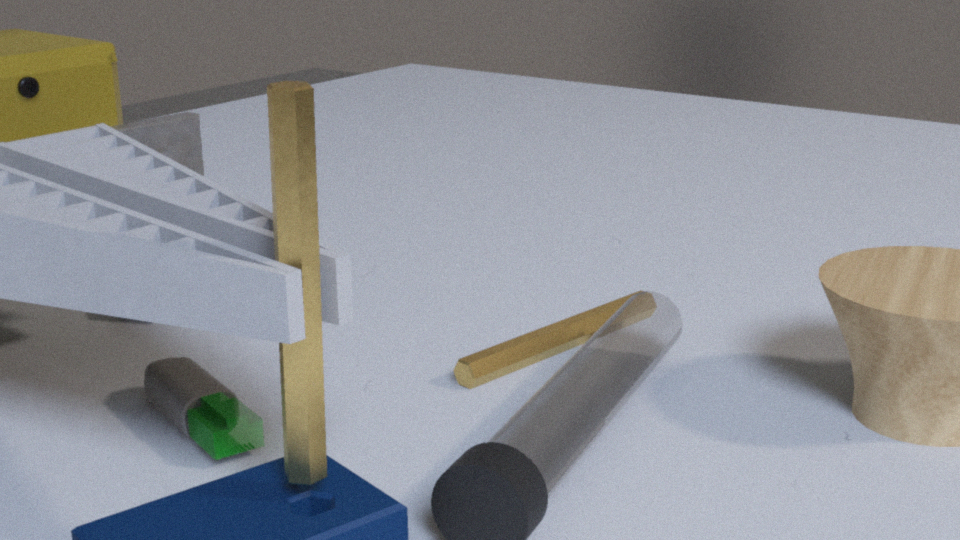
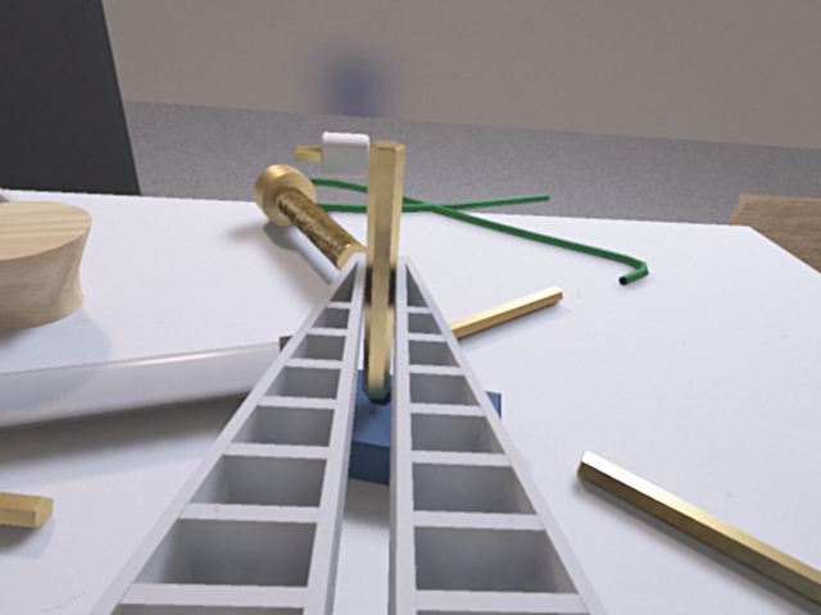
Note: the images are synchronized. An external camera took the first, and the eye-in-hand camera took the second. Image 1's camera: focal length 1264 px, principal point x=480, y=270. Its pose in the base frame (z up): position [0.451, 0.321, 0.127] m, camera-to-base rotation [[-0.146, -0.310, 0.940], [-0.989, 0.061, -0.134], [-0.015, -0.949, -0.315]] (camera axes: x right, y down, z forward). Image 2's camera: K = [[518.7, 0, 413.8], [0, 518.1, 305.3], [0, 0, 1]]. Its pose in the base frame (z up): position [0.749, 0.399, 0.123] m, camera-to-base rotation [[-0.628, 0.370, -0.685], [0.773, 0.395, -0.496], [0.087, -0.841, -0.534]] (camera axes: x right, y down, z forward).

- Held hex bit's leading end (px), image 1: x=306, y=476
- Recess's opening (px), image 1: x=310, y=503
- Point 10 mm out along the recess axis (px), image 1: x=307, y=453
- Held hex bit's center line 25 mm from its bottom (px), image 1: x=300, y=349
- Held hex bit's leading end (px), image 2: x=375, y=391
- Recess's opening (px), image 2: x=380, y=395
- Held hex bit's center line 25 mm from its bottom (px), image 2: x=378, y=320
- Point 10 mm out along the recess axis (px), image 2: x=382, y=369
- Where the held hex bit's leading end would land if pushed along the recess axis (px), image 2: x=374, y=401
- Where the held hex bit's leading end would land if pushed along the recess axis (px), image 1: x=307, y=495
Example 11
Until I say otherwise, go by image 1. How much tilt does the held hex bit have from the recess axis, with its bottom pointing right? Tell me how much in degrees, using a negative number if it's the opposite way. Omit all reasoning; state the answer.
-1
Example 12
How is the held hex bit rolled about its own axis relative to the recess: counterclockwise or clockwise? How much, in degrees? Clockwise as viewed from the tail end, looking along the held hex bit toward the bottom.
10° counterclockwise
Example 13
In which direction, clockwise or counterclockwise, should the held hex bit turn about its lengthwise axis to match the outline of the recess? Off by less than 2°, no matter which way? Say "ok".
Clockwise
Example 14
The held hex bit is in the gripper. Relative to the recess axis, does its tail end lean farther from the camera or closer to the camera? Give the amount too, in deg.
0°
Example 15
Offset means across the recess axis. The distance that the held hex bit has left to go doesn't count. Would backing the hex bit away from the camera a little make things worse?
Yes
